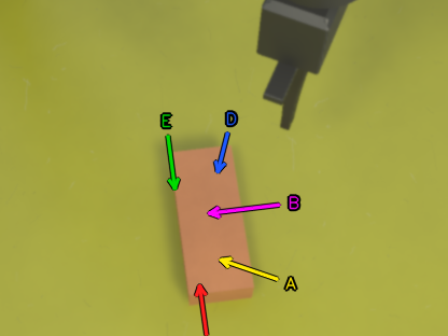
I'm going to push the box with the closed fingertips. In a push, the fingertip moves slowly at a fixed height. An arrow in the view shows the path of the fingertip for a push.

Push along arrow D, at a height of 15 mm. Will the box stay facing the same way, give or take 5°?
Yes.
